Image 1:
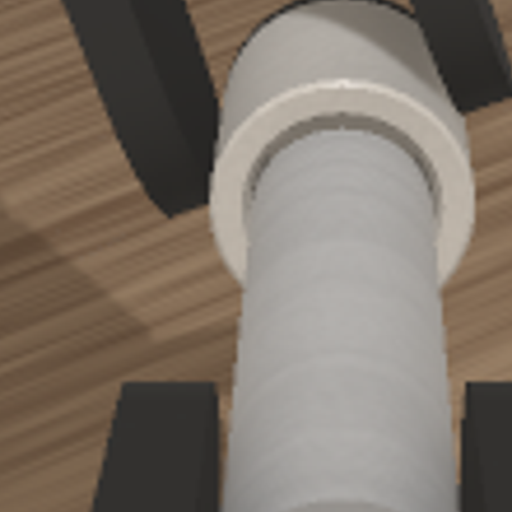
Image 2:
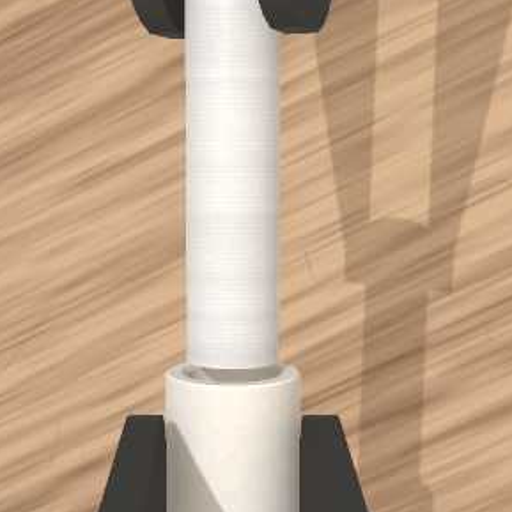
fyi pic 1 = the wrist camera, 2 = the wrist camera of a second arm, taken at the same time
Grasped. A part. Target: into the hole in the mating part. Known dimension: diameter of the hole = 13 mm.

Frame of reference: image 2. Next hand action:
It's lined up and straight, so push it straight in.
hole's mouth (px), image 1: (342, 208)
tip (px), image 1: (342, 215)
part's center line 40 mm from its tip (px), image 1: (340, 476)
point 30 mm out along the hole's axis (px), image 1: (341, 386)
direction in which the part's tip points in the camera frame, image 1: [-0.02, -0.25, 0.97]
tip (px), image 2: (232, 359)
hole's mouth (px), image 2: (232, 370)
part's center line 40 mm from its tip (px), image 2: (232, 67)
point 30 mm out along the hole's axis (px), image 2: (232, 153)
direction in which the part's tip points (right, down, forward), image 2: [0.00, 0.99, 0.11]
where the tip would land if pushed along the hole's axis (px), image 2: (232, 370)
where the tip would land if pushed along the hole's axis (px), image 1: (342, 207)
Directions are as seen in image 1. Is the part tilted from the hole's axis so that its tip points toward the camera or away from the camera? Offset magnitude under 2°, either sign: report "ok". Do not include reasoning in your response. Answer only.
ok
